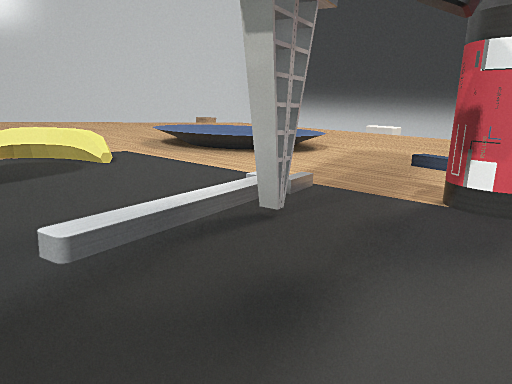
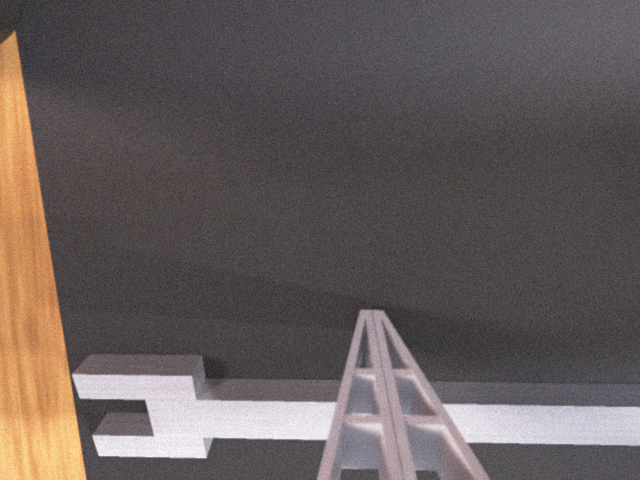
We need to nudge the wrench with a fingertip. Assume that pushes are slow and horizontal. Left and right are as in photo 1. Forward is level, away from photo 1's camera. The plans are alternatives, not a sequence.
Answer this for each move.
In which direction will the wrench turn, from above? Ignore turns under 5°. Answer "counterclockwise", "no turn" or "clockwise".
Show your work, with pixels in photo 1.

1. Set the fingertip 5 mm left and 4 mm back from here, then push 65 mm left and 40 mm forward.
Center of mass: [224, 196]
Path: [262, 208] to [157, 188]
Looking along the push, its line passes 9 mm left of the center of mass.
Pushing on the left turns it clockwise.
Answer: clockwise

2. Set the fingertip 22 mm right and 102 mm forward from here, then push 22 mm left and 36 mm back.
Center of mass: [224, 196]
Path: [294, 176] to [269, 184]
The line of the push goes through the center of mass.
That leaves almost no lever to turn it.
Answer: no turn

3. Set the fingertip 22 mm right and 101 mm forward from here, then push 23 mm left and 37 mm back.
Center of mass: [224, 196]
Path: [294, 176] to [267, 184]
The line of the push goes through the center of mass.
That leaves almost no lever to turn it.
Answer: no turn
